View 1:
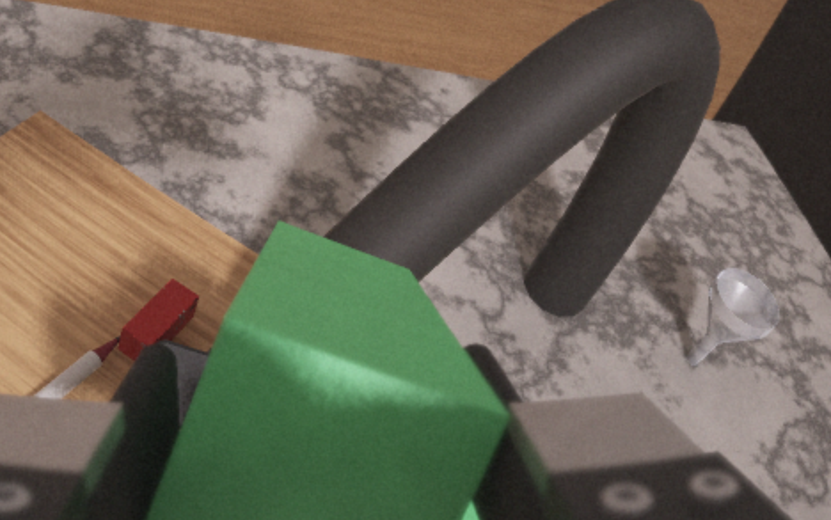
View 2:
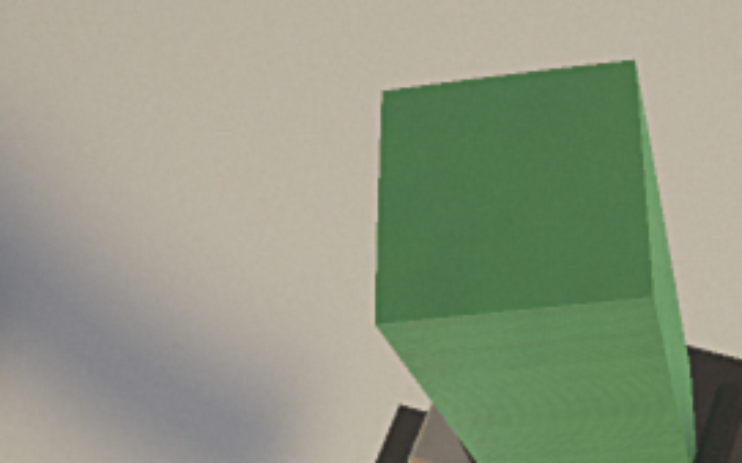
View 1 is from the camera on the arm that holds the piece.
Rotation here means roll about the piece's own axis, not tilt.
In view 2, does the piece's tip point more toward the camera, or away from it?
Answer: toward
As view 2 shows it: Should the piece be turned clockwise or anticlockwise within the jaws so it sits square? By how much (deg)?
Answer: 21° clockwise
